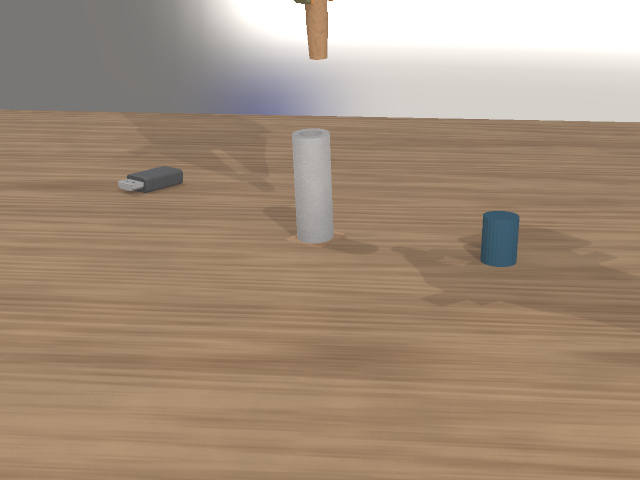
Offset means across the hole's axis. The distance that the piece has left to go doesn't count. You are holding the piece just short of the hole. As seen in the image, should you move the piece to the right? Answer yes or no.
No

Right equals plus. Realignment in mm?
-5.7 mm

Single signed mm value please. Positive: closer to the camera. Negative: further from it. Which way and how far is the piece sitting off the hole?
-10.1

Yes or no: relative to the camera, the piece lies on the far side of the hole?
Yes

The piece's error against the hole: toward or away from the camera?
Away
